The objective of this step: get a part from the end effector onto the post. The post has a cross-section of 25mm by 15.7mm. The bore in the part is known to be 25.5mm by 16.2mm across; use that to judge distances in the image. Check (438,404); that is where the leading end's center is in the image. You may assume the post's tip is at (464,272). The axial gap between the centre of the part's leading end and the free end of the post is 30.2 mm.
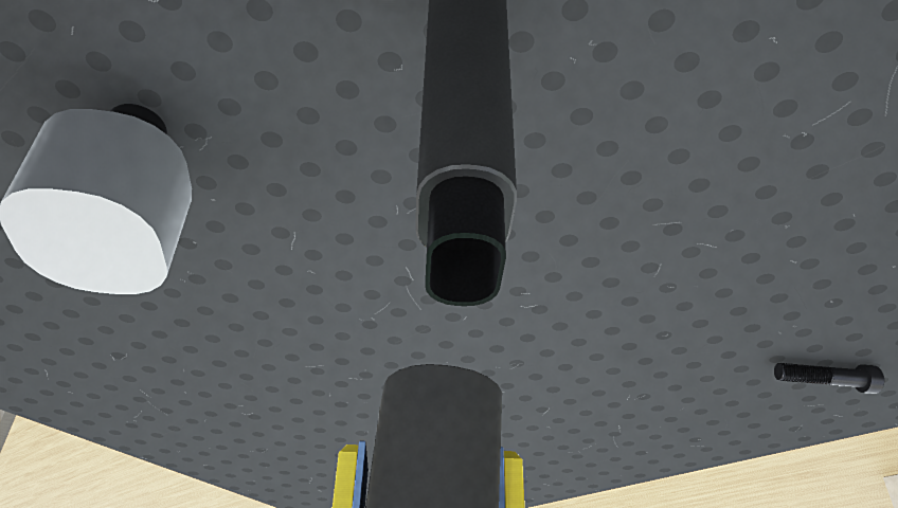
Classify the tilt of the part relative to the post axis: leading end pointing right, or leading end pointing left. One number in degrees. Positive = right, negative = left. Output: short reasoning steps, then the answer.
Leading end at (438,404)
10 mm back along its center line: (433,459)
If it were straight, that would be at (436,459)
The difference has a component of 3.2 px left
At about 6.03 px/mm, that's 3.2 / 6.03 = 0.5 mm
Its back end leans asin(0.5 / 10) = 3° that way, so its leading end points right
=> 3
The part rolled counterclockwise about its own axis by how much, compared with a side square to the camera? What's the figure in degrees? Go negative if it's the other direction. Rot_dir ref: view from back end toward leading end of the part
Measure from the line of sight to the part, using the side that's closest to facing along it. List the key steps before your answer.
Across its leading end, its midline runs from (381,396) to (494,411)
Square to the camera, that would run from (381,399) to (495,409)
So it's rolled about 6° clockwise
=> -6
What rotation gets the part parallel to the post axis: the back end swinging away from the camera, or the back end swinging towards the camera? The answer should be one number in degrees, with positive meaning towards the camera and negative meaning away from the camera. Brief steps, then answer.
Leading end at (438,404)
10 mm back along its center line: (433,459)
If it were straight, that would be at (436,459)
The difference has a component of 0.1 px away from the camera
At about 2.3 px/mm, that's 0.1 / 2.3 = 0.0 mm
Its back end leans asin(0.0 / 10) = 0° that way
=> 0
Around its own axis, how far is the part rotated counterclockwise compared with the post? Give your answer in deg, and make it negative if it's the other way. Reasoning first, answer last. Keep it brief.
Across its leading end, its midline runs from (381,396) to (494,411)
Matched to the post, that would run from (381,398) to (495,409)
So it's rolled about 6° clockwise
=> -6
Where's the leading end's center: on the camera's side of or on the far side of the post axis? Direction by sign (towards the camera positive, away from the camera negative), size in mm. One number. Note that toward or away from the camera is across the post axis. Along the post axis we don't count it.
2.1
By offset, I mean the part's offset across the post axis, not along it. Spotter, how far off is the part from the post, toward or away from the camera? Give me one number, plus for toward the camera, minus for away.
+2.1 mm
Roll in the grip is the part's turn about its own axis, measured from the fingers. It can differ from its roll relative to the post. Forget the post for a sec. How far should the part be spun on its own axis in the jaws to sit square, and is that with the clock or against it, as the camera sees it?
6 degrees against the clock
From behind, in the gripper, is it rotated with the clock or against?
with
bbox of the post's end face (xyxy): [424, 233, 506, 305]
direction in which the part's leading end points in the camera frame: [0.07, -0.79, 0.61]
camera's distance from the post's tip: 14.4 cm
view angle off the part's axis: 65 degrees
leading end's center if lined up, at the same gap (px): (463,410)
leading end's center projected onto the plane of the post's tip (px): (442,265)
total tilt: 3 degrees
